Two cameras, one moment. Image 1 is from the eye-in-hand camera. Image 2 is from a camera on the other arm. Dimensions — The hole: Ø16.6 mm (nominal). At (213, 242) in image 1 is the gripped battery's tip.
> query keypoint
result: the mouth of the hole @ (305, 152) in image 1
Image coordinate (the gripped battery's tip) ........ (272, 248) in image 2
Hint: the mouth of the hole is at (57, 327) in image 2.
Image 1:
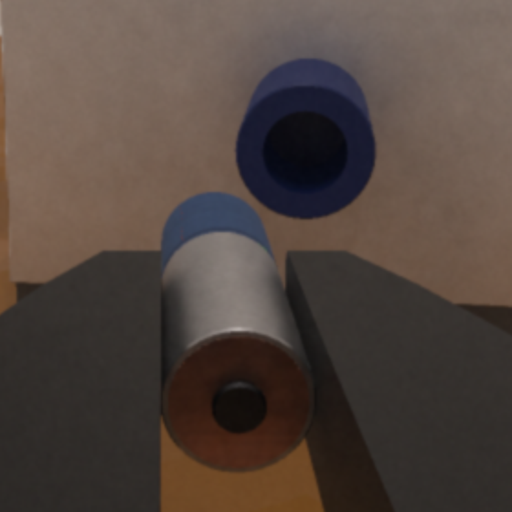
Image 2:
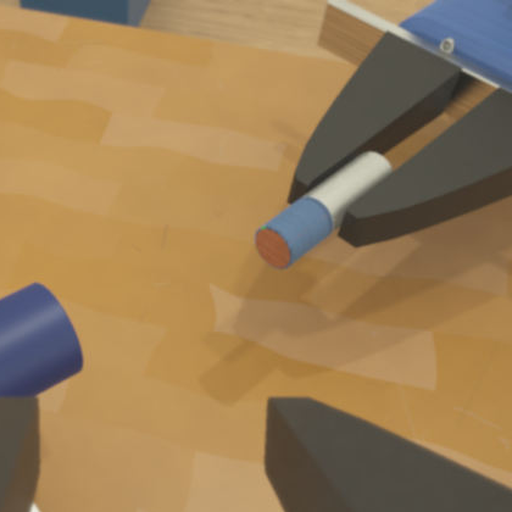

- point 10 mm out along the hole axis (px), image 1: (304, 164)
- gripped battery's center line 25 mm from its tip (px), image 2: (325, 208)
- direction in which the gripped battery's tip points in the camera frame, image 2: [-0.74, 0.54, -0.40]
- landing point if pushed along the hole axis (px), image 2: (79, 350)
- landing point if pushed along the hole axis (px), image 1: (247, 140)
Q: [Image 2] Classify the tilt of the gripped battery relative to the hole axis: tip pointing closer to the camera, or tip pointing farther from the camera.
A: closer
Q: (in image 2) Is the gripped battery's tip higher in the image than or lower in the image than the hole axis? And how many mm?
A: 8 mm lower
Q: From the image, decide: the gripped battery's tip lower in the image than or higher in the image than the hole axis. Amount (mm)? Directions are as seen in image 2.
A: 8 mm lower
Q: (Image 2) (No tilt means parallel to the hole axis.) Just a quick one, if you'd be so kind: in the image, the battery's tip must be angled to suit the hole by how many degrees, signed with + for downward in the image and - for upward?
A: -7°
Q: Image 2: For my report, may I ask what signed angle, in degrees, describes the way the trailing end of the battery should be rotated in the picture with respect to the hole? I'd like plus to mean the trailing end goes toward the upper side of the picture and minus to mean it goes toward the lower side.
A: -7°
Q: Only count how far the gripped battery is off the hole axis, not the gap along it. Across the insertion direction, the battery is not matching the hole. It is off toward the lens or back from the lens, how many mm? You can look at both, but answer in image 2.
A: Toward the lens, 8 mm.
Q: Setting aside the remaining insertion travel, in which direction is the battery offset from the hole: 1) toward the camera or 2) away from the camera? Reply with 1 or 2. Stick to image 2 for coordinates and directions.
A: 1
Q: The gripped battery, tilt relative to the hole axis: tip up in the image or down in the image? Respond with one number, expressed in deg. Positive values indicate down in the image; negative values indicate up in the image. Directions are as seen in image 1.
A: 0
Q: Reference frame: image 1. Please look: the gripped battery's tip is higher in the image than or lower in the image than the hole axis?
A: higher
